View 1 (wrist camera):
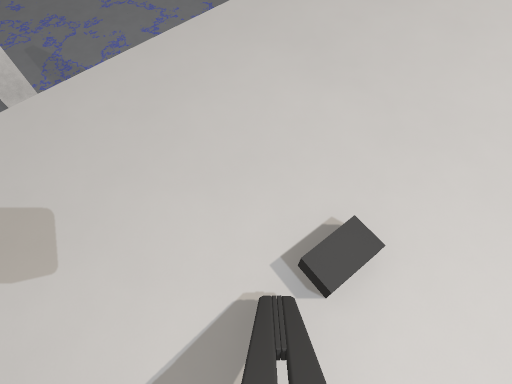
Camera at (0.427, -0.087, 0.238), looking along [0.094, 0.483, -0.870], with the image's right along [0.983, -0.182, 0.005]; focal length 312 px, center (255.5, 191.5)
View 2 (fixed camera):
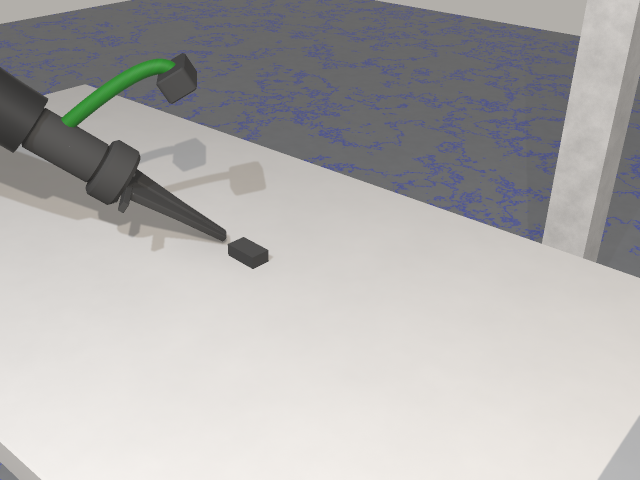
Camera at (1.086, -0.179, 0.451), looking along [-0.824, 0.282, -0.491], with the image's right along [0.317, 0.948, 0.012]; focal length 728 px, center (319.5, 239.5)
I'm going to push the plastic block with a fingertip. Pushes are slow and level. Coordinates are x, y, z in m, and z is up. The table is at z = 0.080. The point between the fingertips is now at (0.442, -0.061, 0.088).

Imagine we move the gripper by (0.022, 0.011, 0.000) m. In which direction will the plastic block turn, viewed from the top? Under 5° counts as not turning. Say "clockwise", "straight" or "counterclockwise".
straight

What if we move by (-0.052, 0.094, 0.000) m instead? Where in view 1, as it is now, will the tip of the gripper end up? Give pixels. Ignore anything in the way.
(155, 154)

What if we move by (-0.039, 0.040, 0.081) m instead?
(130, 130)

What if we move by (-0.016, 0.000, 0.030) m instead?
(238, 293)
